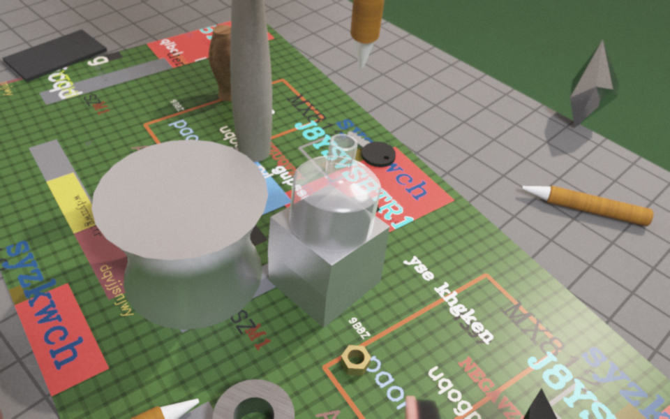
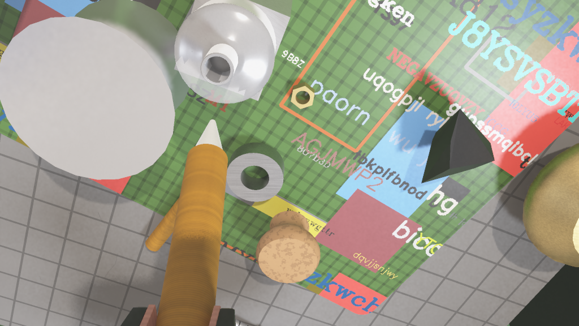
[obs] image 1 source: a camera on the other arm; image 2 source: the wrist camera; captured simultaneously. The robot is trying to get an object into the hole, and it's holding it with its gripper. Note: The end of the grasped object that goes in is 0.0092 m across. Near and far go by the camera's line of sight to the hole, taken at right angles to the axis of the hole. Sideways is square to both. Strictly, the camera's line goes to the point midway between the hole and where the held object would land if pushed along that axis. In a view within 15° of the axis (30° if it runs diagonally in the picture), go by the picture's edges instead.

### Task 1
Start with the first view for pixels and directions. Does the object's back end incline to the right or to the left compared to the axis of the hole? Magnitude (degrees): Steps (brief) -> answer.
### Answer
Tip at (361,66)
20 mm back along its center line: (365,28)
If it were straight, that would be at (369,20)
The difference has a component of 2.4 px to the left
At about 2.62 px/mm, that's 2.4 / 2.62 = 0.9 mm
Its back end leans asin(0.9 / 20) = 3° that way, so its tip points to the right
=> left, 3 deg
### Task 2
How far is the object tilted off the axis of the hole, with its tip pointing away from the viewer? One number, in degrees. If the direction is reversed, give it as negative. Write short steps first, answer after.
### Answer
If it were straight, the object would be seen about 62° from end-on
It's seen about 46° from end-on
Its back end leans 62 - 46 = 16° toward the viewer, so its tip points away from the viewer
=> 16
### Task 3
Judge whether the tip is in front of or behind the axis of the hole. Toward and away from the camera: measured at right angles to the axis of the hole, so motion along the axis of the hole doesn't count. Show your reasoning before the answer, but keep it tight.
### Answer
The first view: tip at (361,66), hole at (343,141)
The second view: tip at (212,121), hole at (217,69)
Let g be the gap along the axis, d the offset away from the first view's camera, and s the offset to the right in the first view
s ≈ 2.2 mm
In the first view it looks 31.0 mm out along the axis: 0.82 g + 0.57 d = 31.0
In the second view it looks 14.4 mm out along the axis: 0.28 g - 0.66 d - 0.7 s = 14.4
Solving: g = 42.2 mm, d = -6.3 mm
=> in front
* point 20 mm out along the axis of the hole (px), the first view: (350,104)
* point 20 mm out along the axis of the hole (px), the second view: (209,84)
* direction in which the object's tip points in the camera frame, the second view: [-0.04, -0.66, 0.75]
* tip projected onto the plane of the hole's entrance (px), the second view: (228,84)
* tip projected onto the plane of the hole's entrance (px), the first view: (347,150)
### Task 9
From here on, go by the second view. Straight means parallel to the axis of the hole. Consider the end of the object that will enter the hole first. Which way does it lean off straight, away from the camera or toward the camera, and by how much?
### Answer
Toward the camera, 14°
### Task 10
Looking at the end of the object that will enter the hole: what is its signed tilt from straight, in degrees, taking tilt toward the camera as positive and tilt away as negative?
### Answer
14°
